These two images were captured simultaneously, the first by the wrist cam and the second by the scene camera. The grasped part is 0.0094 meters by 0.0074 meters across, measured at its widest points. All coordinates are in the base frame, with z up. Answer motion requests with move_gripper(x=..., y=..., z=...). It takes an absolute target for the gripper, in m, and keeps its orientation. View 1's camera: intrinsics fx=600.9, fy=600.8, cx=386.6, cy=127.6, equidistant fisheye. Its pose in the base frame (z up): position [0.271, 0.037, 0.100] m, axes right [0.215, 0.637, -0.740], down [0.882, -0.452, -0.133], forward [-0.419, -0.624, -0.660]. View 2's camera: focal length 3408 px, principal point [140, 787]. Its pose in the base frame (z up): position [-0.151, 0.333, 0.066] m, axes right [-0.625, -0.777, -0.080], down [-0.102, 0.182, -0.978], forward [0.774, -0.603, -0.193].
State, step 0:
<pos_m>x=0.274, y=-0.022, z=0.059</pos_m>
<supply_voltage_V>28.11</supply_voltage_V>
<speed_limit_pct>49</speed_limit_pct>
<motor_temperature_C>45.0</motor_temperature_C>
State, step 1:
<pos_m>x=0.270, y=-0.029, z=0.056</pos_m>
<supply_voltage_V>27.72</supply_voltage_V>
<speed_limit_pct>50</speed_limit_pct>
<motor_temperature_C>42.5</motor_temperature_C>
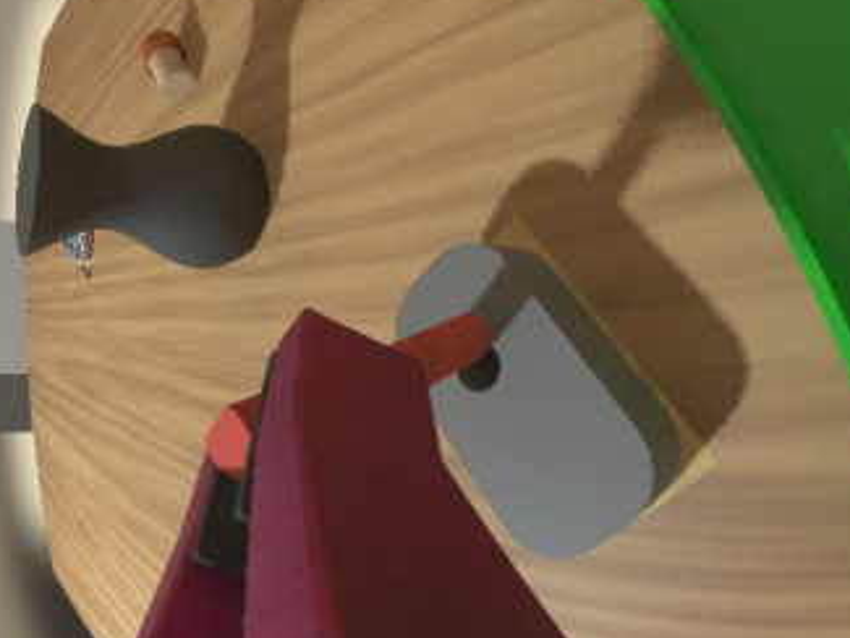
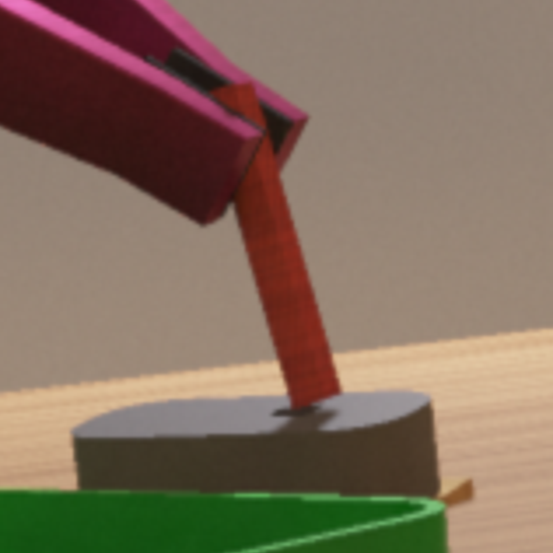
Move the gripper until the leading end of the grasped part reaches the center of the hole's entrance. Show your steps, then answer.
Now at x=0.270, y=-0.029, z=0.056
Move by x=0.006, y=0.000, z=-0.002
x: 0.270 + 0.006 = 0.276
y: -0.029 + 0.000 = -0.029
z: 0.056 - 0.002 = 0.054
So: move_gripper(x=0.276, y=-0.029, z=0.054)
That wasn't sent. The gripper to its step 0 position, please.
move_gripper(x=0.274, y=-0.022, z=0.059)
